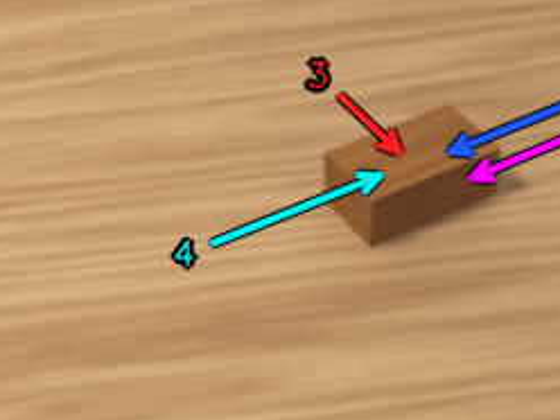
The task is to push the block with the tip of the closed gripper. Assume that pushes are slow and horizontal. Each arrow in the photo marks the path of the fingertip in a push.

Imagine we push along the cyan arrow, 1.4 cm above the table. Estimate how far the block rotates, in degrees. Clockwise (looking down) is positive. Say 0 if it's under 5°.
0
